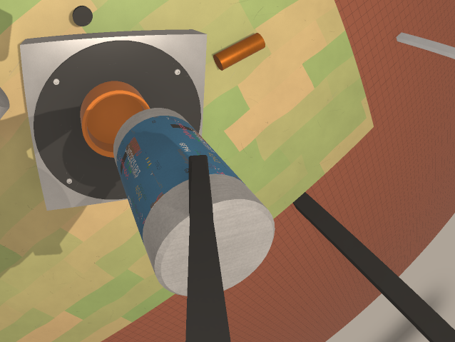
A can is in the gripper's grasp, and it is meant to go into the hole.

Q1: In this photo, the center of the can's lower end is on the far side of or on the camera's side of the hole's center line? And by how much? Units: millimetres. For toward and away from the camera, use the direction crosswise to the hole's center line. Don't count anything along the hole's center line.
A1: camera's side, 13.6 mm

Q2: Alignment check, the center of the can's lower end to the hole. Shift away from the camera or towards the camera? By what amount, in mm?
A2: away, 13.6 mm

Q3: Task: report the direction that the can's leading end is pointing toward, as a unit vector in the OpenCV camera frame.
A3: [-0.35, -0.39, 0.85]

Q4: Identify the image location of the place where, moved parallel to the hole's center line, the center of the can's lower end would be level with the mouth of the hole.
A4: [129, 104]

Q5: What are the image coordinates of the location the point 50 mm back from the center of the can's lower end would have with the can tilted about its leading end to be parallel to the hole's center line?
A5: [177, 186]

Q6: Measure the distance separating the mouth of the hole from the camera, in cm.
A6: 30.1 cm

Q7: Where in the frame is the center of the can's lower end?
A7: [153, 145]

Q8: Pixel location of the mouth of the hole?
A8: [118, 125]

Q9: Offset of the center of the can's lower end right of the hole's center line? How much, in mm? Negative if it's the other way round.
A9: 17.8

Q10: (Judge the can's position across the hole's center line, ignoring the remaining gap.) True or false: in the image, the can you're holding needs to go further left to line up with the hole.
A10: True
